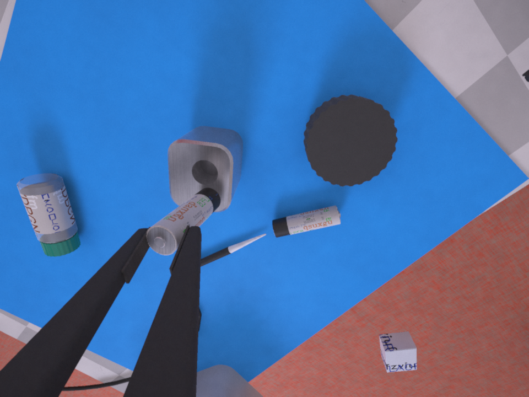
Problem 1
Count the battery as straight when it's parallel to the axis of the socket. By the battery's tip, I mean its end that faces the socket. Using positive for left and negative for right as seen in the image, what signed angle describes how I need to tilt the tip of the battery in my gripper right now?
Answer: 9°
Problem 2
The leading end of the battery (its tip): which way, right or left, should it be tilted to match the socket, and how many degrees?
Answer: Left, 9°
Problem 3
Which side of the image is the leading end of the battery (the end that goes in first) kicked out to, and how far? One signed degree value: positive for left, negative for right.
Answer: -9°
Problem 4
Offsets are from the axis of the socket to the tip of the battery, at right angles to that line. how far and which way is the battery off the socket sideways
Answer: 1.8 mm right
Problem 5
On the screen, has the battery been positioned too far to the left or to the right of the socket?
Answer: It has been positioned too far to the right.
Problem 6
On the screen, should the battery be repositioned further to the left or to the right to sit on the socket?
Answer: It should be repositioned further to the left.
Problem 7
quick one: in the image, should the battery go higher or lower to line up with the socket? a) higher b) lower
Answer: a
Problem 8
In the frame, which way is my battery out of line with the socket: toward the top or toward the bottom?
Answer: bottom
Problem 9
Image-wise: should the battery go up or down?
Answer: Up
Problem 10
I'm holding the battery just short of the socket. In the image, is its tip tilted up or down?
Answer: Down
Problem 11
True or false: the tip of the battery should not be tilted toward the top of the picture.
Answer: False
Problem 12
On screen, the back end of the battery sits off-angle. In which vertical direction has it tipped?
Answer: Up
